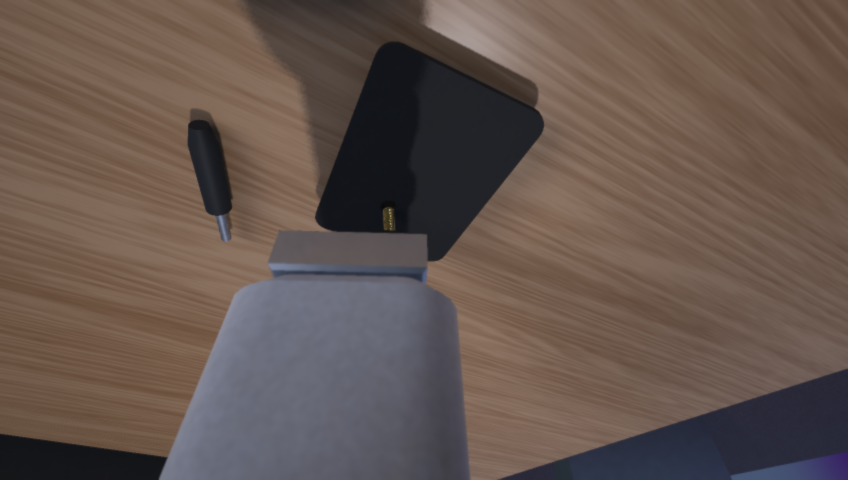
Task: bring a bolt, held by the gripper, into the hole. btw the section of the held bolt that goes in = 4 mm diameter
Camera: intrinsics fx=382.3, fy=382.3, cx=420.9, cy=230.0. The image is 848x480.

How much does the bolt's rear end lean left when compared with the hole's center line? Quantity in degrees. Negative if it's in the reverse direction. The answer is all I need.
-8
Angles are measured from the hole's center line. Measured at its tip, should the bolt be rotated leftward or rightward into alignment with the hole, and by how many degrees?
Rightward, 8°
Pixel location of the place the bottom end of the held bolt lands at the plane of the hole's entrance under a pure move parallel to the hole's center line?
(389, 206)
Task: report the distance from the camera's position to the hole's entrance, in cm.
13.7 cm
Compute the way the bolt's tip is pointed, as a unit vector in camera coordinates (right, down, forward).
[-0.08, -0.86, 0.50]
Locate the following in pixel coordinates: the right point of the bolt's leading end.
(394, 210)
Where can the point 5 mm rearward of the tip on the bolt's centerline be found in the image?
(389, 222)
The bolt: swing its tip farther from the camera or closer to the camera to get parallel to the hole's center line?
Farther
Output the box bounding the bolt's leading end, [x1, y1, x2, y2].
[382, 207, 394, 213]
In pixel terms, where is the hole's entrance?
(389, 207)
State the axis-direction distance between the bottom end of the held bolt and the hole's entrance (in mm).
1.7
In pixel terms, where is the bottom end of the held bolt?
(388, 210)
